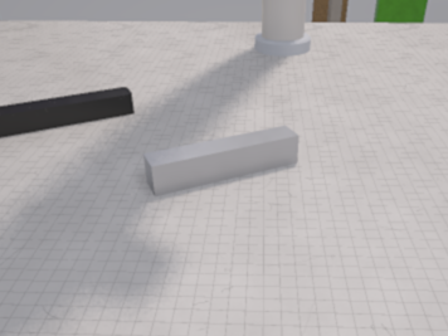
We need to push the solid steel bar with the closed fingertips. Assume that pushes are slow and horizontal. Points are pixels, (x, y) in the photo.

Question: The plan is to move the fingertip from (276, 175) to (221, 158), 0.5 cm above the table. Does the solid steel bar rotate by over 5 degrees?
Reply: Yes
